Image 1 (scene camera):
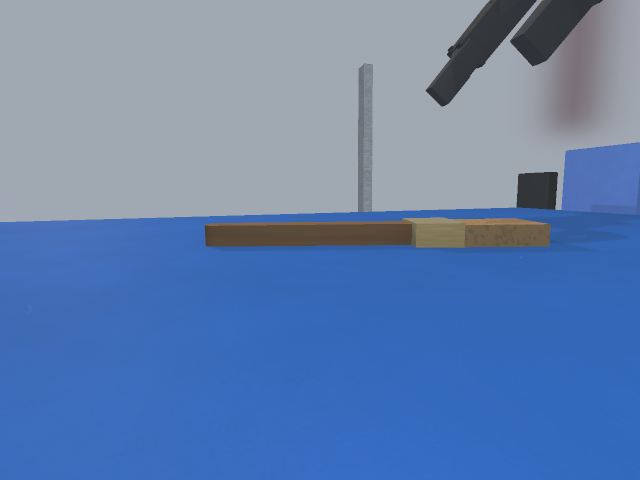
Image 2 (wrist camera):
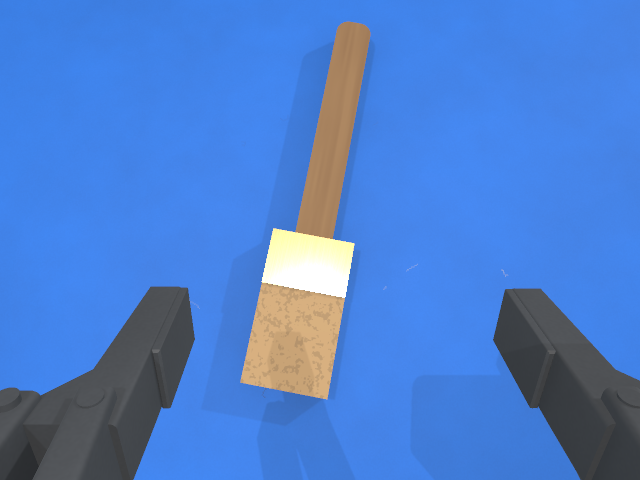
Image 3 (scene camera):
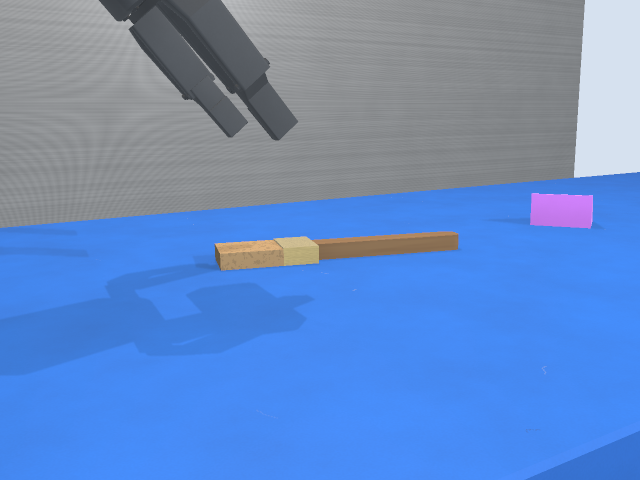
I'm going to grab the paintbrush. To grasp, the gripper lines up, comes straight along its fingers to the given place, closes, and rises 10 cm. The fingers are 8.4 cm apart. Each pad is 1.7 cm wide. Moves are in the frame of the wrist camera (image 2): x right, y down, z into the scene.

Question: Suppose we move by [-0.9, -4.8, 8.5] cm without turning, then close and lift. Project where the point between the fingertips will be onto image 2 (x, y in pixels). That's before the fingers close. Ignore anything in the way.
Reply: [315, 180]

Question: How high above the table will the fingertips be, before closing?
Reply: 2.4 cm

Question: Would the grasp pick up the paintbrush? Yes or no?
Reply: No
